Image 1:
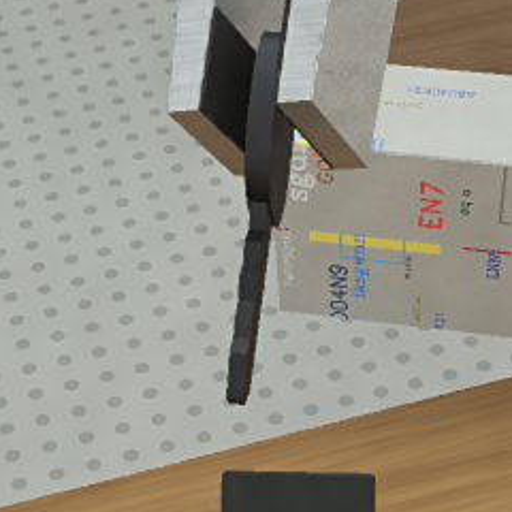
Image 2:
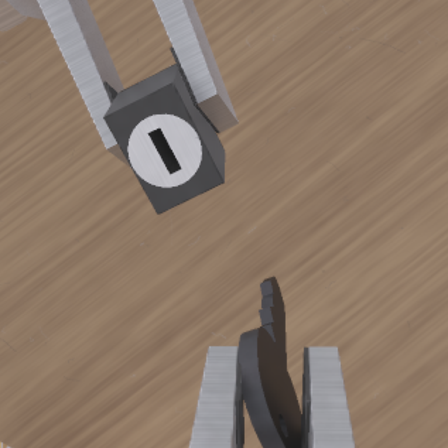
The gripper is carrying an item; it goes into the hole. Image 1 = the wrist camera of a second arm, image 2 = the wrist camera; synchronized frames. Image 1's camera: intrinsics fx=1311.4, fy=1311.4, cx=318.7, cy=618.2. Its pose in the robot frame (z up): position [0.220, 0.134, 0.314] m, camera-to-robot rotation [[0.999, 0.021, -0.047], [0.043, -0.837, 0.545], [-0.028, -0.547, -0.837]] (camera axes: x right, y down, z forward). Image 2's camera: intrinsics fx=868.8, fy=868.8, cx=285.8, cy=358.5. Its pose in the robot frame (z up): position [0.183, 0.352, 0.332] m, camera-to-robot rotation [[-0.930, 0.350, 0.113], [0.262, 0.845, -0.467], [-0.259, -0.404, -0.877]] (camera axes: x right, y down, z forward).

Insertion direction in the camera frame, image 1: [-0.02, 1.00, 0.05]
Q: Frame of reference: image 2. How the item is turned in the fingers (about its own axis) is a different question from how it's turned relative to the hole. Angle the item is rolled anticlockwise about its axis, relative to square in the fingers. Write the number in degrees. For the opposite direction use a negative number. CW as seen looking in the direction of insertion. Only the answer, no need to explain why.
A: 21
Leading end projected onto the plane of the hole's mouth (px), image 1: (234, 490)
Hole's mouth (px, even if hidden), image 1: (298, 478)
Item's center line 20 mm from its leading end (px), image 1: (254, 259)
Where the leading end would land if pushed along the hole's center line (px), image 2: (269, 262)
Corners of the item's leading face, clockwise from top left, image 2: (264, 279), (274, 276), (279, 286), (268, 289)
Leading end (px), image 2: (271, 282)
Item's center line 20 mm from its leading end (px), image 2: (272, 339)
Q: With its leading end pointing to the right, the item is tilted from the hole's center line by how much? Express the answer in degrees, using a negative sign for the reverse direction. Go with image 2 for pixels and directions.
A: 2
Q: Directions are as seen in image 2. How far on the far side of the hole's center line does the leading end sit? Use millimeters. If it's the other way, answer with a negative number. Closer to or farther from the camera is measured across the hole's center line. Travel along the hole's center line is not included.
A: 23.2
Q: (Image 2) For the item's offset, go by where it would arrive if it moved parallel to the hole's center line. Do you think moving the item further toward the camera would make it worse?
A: No
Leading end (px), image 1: (235, 401)
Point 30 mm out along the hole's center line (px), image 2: (154, 192)
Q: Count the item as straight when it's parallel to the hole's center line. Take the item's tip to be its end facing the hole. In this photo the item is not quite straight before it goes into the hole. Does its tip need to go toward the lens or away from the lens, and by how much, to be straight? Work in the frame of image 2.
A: Away from the lens, 10°
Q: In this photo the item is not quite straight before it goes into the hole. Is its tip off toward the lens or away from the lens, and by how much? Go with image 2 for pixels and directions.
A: Toward the lens, 10°
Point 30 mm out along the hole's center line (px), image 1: (303, 205)
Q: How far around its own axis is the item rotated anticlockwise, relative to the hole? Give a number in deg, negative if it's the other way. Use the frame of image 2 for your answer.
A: -4
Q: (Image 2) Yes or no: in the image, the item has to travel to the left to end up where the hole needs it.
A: Yes
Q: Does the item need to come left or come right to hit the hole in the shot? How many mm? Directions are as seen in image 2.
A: Left, 22.5 mm
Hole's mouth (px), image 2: (165, 151)
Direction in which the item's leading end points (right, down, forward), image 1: [-0.12, 0.99, -0.10]
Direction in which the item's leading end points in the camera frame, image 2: [-0.02, -0.60, 0.80]
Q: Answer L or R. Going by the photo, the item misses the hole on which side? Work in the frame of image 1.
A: L
